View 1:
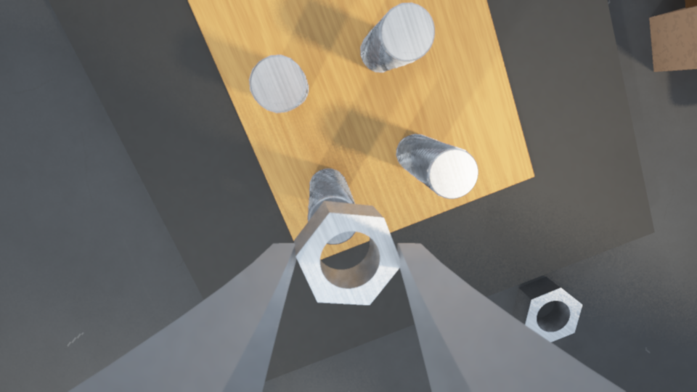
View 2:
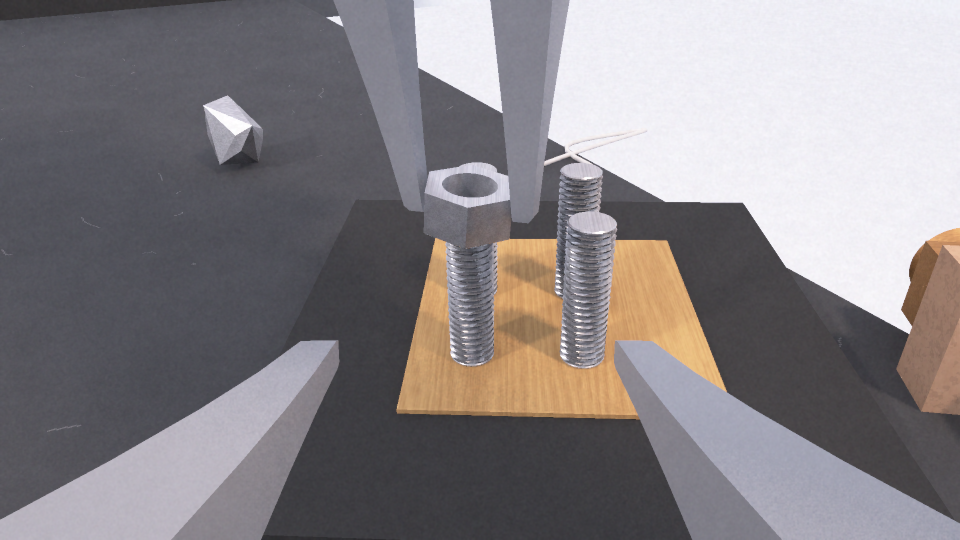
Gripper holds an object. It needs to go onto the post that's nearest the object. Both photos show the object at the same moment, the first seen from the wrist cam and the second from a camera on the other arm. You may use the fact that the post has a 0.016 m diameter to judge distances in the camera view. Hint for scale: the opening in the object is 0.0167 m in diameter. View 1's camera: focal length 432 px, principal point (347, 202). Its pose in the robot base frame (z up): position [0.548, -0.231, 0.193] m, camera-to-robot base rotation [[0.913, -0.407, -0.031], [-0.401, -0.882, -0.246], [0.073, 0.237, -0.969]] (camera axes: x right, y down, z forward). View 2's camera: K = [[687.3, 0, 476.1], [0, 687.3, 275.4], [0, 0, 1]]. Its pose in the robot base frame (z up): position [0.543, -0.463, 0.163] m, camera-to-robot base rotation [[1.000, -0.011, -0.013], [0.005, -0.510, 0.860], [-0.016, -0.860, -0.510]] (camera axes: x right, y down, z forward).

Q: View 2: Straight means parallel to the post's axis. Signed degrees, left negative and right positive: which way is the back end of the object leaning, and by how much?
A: +4°

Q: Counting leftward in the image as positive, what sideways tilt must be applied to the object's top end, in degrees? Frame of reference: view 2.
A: 4°

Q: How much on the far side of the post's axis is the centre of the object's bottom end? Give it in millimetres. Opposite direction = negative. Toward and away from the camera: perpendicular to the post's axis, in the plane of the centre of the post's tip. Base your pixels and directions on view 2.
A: -7

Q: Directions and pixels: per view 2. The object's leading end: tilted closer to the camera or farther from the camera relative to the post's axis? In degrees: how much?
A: farther, 2°

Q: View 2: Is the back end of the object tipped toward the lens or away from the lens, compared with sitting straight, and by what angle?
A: Toward the lens, 2°
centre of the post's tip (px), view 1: (333, 221)
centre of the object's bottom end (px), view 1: (342, 244)
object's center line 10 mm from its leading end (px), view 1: (348, 255)
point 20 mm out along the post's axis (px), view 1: (337, 242)
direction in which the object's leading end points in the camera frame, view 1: [-0.16, -0.24, 0.96]
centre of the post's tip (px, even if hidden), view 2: (469, 220)
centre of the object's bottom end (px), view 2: (467, 225)
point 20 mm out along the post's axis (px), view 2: (467, 160)
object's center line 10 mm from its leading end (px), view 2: (469, 195)
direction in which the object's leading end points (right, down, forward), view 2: [-0.06, 0.84, 0.54]
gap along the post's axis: 2 mm
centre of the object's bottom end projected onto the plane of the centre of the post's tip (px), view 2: (467, 230)
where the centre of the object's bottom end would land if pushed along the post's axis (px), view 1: (342, 242)
